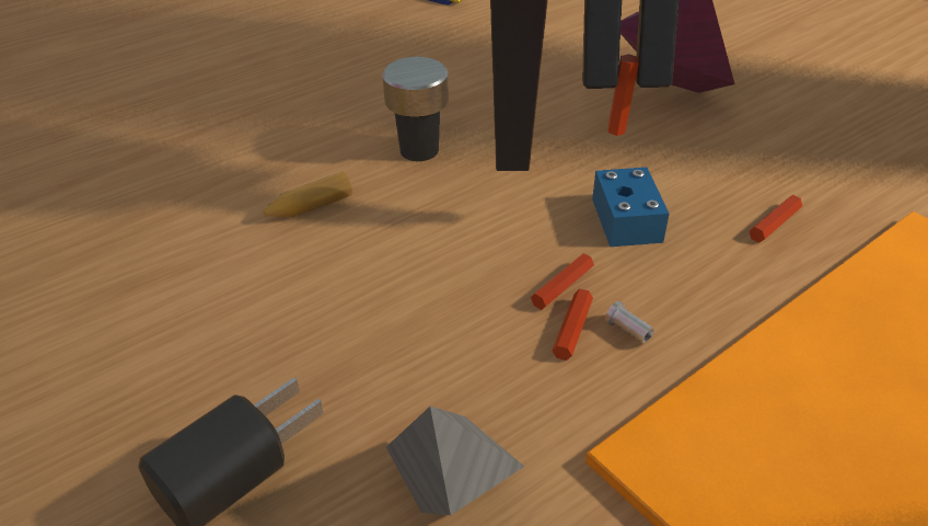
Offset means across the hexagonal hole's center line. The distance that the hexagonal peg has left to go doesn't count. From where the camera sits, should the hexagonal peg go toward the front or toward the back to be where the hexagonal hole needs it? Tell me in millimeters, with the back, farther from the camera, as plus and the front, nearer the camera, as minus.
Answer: +1.8 mm
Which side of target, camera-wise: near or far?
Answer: Near.
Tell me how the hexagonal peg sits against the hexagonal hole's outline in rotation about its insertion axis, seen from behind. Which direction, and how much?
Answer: Clockwise, 9.6 degrees
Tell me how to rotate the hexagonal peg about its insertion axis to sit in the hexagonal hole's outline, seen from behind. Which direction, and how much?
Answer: Counterclockwise, 9.6 degrees
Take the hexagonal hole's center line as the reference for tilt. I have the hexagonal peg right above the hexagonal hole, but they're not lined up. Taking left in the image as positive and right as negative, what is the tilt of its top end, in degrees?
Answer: -2.7°
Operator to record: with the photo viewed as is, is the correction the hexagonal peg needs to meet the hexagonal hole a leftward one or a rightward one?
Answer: Rightward
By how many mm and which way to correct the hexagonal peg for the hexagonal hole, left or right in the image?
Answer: 6.6 mm right
